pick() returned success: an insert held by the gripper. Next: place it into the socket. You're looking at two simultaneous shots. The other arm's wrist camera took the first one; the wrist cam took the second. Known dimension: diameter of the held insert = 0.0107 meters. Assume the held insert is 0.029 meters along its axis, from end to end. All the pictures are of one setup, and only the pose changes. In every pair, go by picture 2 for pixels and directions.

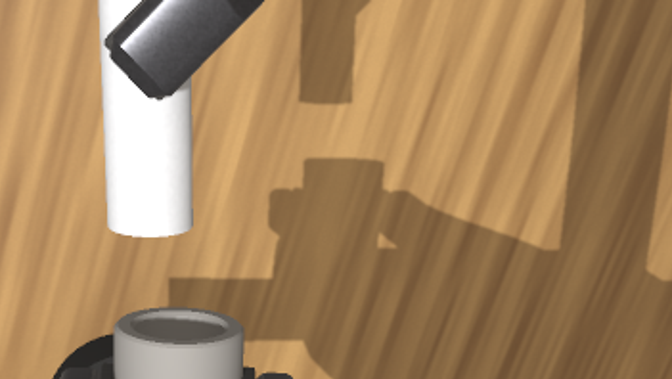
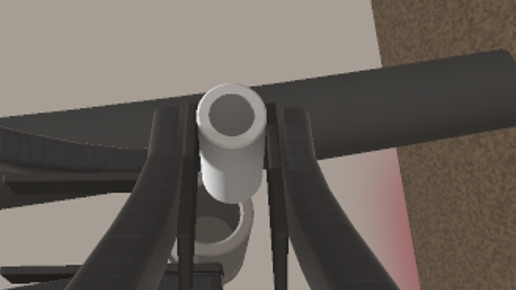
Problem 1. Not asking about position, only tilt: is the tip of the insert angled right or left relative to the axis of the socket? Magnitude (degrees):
right, 3°
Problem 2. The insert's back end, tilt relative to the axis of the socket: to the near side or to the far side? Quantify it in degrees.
far side, 2°
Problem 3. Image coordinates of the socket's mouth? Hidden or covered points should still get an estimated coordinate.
[209, 212]
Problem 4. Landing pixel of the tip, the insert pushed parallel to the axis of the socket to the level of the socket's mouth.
[229, 192]
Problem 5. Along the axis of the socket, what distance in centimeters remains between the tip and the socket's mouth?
1.17 cm

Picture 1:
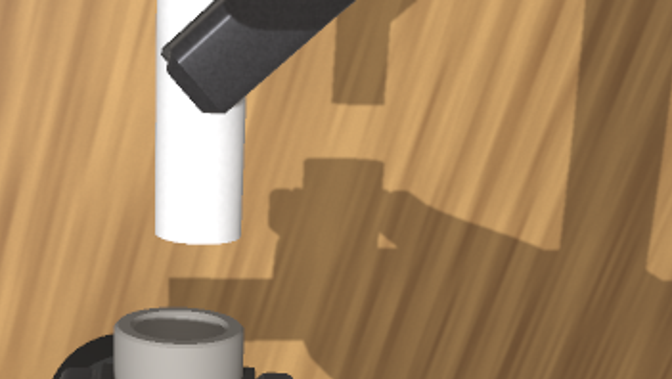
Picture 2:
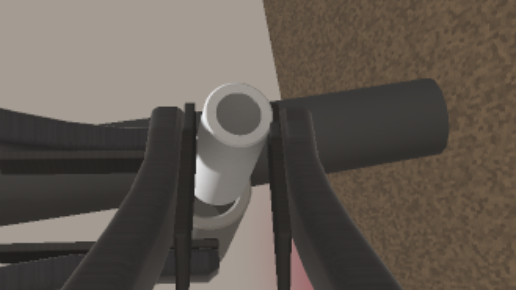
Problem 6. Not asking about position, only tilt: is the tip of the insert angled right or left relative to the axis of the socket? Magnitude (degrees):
0°
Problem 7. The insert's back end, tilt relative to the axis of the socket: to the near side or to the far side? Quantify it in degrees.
0°
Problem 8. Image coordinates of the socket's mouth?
[208, 186]
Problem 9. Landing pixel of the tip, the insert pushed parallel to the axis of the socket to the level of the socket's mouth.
[210, 197]
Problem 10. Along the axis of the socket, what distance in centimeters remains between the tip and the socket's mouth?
1.17 cm
